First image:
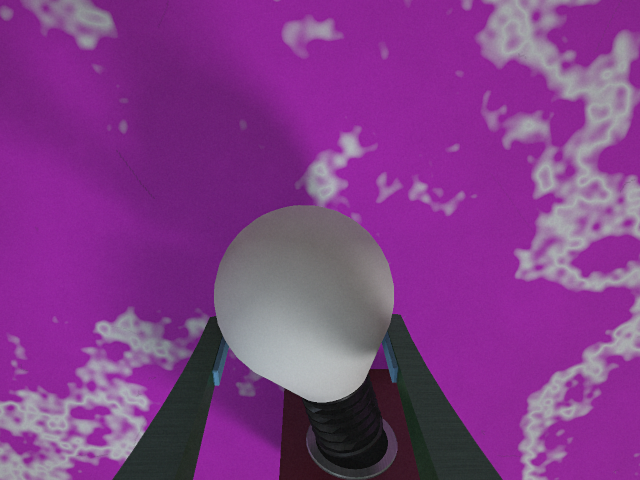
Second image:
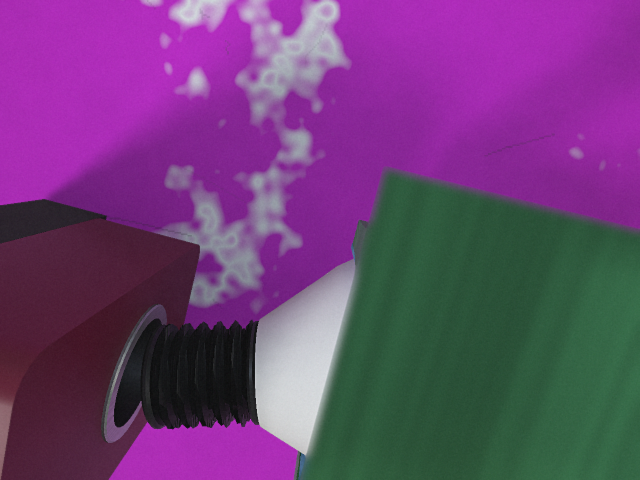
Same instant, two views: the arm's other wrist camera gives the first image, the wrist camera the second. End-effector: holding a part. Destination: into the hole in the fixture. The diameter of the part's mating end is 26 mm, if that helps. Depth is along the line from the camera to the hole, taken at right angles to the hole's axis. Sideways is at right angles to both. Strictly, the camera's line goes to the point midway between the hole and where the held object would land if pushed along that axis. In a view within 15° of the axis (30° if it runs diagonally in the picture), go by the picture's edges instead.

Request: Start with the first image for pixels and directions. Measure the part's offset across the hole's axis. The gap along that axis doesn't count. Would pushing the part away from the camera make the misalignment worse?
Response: No
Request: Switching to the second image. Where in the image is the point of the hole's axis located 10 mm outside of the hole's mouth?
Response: (178, 380)
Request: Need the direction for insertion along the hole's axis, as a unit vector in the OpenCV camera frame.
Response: [-0.97, -0.26, -0.02]
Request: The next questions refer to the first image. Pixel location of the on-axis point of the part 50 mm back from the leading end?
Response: (312, 318)
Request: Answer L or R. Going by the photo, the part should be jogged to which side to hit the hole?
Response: R
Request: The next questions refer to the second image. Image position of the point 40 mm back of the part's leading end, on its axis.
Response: (317, 368)
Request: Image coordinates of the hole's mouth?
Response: (140, 371)
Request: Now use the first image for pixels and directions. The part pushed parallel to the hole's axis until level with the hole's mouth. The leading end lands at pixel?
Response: (349, 441)
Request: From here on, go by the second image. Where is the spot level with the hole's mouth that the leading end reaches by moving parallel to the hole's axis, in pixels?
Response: (138, 370)
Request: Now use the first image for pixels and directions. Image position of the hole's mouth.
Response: (351, 438)
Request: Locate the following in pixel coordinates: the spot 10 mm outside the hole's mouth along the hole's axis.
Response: (353, 418)
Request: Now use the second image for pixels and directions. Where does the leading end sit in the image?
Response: (158, 375)
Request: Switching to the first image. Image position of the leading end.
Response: (350, 431)
